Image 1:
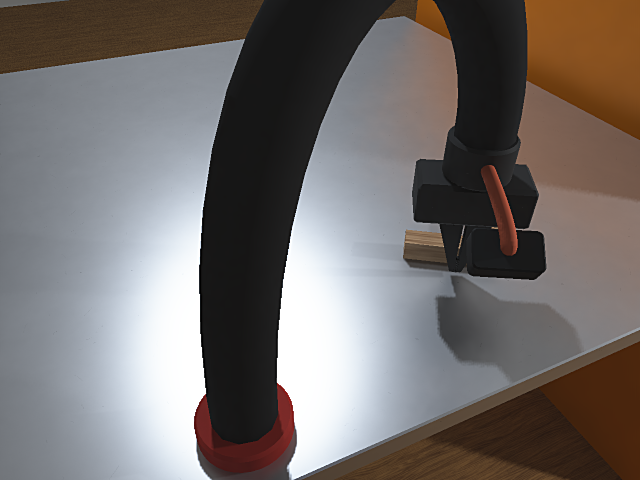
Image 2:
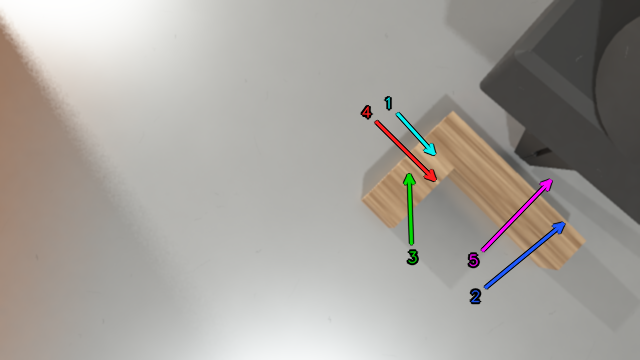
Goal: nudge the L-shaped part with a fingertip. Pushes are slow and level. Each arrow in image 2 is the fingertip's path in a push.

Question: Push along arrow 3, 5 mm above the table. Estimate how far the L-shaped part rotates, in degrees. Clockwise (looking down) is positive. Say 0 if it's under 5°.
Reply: 28
